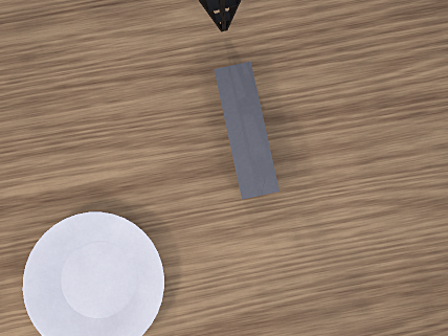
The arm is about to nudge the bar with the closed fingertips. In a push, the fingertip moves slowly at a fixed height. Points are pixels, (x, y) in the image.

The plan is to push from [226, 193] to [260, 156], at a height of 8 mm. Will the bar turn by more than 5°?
Yes.
